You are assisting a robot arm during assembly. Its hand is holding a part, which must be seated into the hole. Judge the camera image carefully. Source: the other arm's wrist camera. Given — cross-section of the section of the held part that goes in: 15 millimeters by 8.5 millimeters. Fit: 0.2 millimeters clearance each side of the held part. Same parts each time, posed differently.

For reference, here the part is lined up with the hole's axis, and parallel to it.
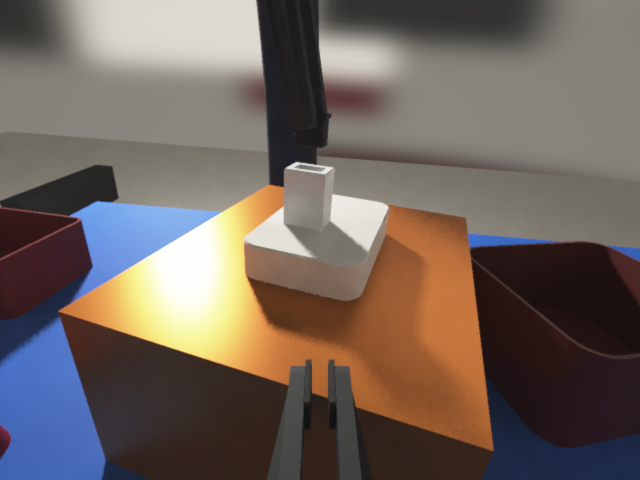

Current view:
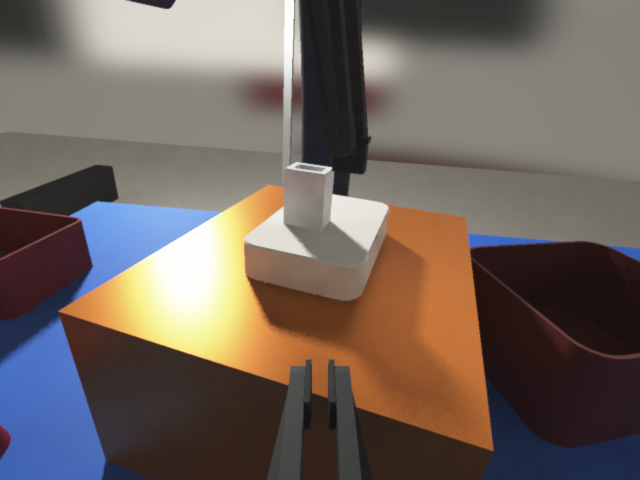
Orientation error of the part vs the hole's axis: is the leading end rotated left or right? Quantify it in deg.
1.8° right
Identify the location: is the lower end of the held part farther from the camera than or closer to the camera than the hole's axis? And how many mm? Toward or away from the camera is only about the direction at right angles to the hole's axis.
19.9 mm closer
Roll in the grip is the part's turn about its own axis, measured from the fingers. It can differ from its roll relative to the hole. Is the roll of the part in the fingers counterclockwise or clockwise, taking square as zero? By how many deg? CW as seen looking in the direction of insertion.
7.9° counterclockwise

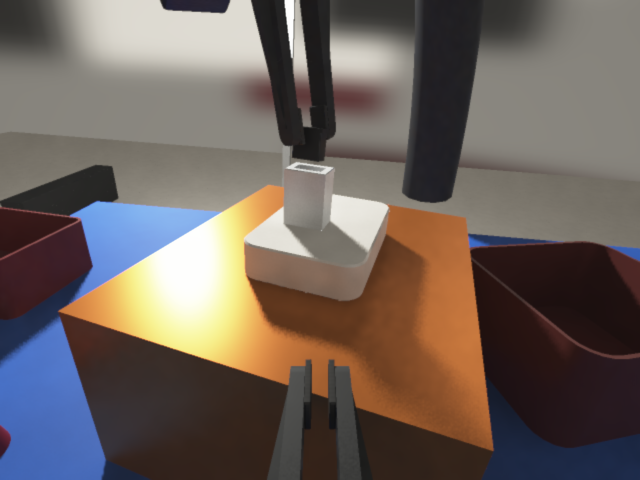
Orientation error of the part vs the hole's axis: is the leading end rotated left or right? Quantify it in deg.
2.4° left
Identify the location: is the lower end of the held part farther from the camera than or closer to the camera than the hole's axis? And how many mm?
4.3 mm closer
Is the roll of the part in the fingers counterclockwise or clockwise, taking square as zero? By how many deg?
27.3° counterclockwise

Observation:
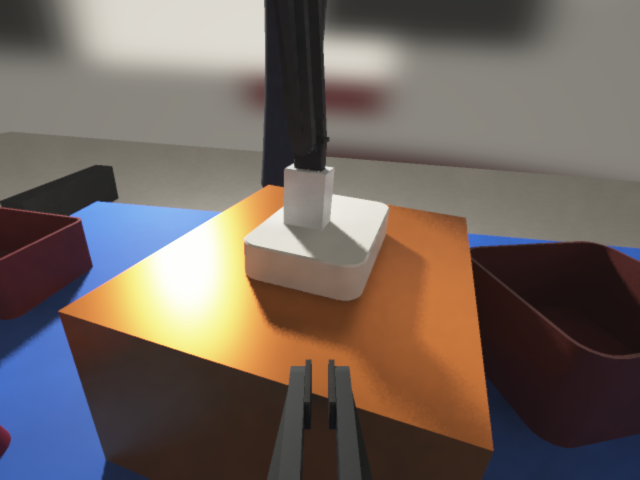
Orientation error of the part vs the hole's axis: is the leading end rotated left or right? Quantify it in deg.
0.2° right
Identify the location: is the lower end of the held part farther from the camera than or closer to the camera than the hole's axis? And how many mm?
0.1 mm closer
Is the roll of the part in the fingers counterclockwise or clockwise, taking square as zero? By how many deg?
0.1° counterclockwise
